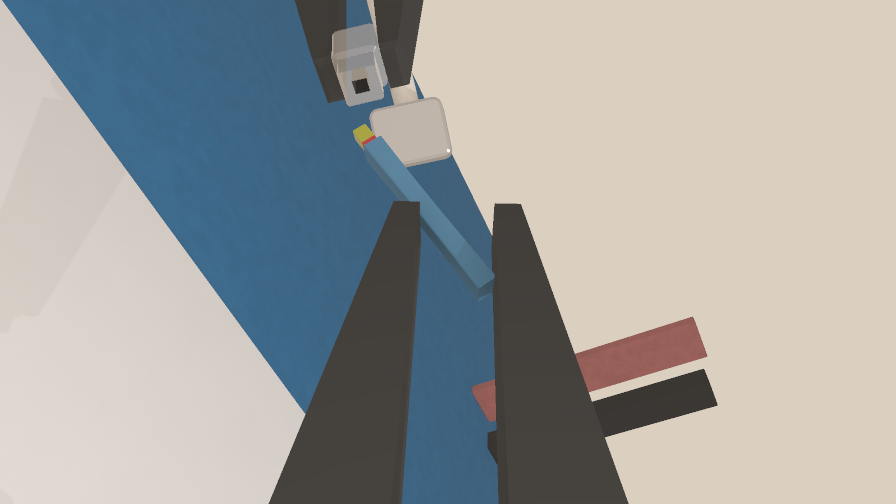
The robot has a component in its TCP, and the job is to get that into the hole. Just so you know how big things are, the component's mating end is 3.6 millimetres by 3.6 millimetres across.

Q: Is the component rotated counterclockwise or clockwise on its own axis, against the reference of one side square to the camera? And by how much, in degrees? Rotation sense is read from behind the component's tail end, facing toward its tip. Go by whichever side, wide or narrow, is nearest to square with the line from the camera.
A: Clockwise, 15°
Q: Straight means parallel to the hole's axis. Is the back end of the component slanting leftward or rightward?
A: It slants rightward.
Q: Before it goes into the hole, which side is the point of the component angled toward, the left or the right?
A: It's angled toward the left.
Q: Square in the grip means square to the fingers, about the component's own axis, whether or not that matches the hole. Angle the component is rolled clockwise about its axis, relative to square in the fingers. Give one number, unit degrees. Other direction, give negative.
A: -3
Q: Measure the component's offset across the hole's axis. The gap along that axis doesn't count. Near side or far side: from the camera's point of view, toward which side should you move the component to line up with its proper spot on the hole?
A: Far side
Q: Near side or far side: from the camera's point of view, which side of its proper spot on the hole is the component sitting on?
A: Near side
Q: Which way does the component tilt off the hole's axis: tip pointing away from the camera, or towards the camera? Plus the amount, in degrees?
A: Towards, 17°
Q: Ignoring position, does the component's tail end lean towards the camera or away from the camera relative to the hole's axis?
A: Away
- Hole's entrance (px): (360, 86)
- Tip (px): (359, 131)
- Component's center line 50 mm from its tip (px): (482, 282)
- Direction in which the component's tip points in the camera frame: [-0.58, -0.72, 0.37]
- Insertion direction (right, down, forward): [-0.12, -0.68, 0.73]
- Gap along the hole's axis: 29.3 mm
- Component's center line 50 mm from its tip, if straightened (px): (366, 275)
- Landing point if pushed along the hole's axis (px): (357, 72)
